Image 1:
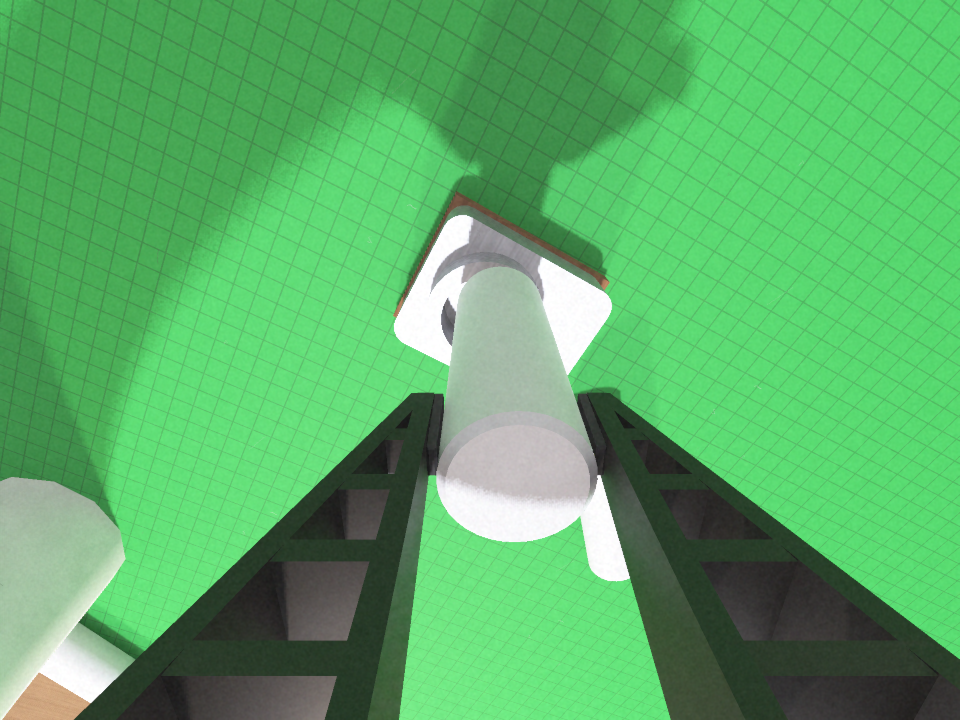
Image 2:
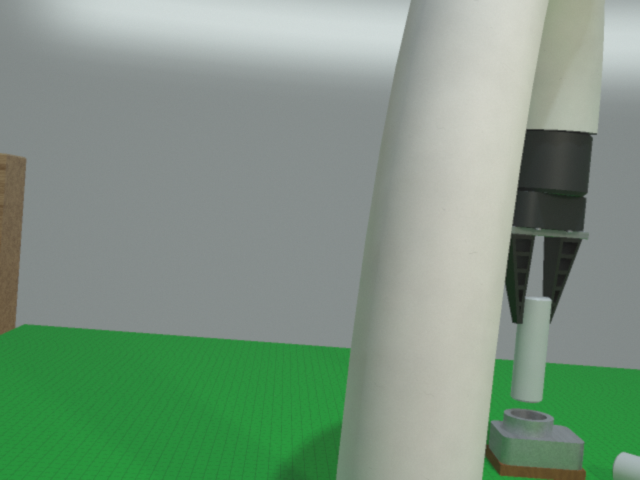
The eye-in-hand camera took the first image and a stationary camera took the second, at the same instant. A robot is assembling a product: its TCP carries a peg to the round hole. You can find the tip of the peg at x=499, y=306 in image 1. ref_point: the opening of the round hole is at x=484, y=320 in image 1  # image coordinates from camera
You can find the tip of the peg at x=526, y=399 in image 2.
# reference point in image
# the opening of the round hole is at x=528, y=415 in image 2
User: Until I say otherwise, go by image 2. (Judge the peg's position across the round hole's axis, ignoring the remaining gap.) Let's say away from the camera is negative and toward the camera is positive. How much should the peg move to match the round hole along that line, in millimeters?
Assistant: +8.7 mm
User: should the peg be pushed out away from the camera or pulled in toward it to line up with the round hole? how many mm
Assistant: pulled in toward the camera, 8.7 mm
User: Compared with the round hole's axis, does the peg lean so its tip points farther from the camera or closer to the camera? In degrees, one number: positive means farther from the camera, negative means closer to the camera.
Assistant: 0
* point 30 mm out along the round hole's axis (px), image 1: x=485, y=360
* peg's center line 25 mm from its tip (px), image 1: x=502, y=339
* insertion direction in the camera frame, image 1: [0.00, -0.42, 0.91]
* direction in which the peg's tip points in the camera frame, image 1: [0.00, -0.42, 0.91]
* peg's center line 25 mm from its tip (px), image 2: x=528, y=368
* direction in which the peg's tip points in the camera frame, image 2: [-0.08, 1.00, 0.04]
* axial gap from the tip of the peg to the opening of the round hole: 0.0102 m
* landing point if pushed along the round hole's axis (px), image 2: x=524, y=411
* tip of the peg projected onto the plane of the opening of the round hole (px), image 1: x=498, y=295
